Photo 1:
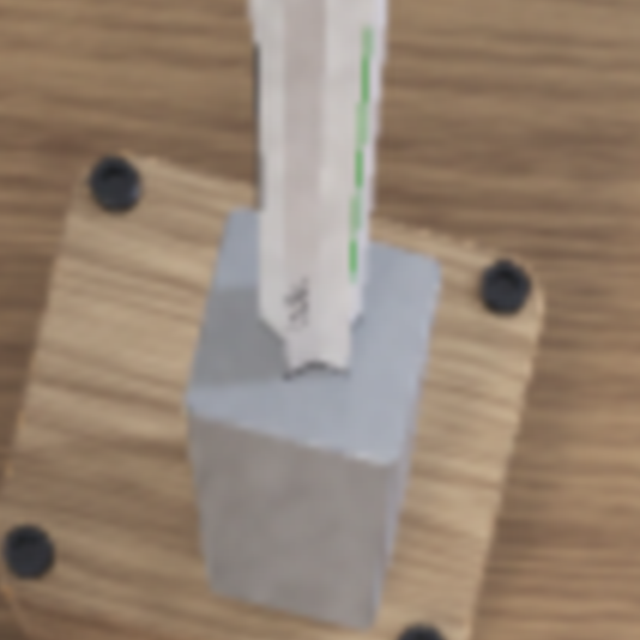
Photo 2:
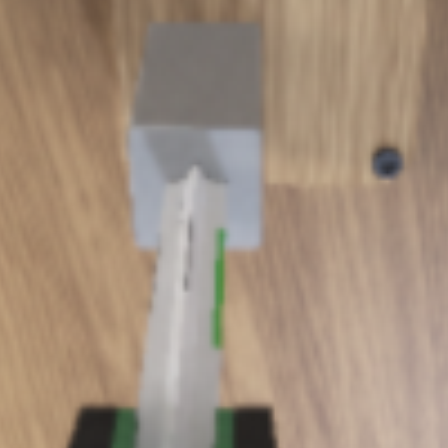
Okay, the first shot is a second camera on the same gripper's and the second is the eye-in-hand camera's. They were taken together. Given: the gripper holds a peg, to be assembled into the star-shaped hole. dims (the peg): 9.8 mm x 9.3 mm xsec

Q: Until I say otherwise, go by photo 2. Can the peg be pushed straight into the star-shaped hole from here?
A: Yes. It's lined up and straight, so guide it straight in.
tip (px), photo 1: (312, 332)
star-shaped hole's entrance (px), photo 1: (313, 333)
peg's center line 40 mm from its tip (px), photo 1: (320, 43)
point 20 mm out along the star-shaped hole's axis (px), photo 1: (316, 209)
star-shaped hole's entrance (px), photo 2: (196, 191)
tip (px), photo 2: (196, 191)
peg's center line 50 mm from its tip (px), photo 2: (182, 372)
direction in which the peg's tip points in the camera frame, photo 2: [-0.01, -0.60, 0.80]
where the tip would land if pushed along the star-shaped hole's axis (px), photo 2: (196, 190)
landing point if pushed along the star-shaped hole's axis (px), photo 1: (312, 333)
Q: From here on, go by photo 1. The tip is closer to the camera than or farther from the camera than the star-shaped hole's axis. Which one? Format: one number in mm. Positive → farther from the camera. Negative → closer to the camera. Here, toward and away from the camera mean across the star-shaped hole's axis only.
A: 0
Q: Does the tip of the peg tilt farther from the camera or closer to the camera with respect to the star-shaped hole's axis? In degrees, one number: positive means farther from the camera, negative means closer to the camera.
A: 0.0
